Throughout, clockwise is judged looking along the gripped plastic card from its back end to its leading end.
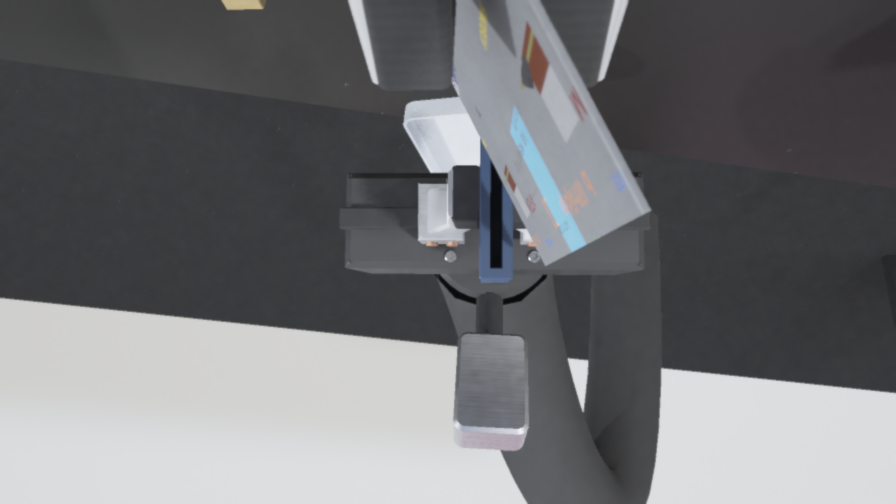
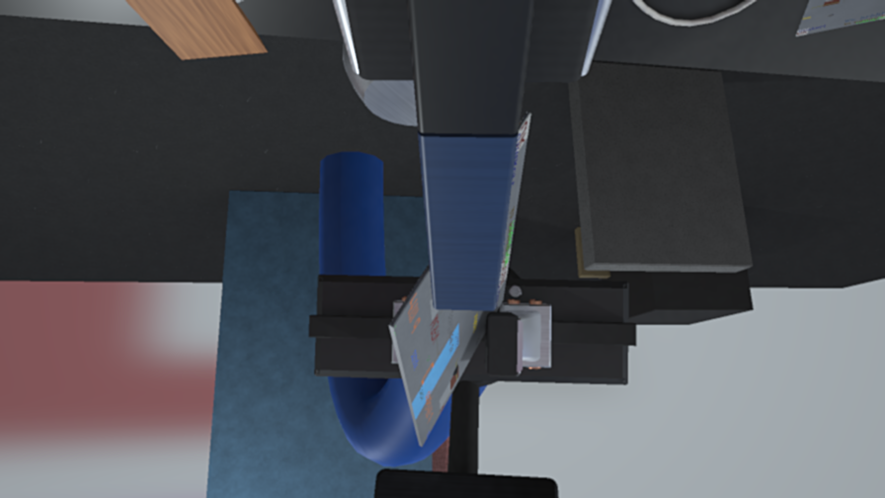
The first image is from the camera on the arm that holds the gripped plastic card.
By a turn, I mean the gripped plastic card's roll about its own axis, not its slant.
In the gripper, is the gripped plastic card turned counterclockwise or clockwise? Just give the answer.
Counterclockwise

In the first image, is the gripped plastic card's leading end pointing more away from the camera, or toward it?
Away

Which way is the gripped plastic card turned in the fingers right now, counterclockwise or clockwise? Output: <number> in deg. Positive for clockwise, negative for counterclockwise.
-26.7
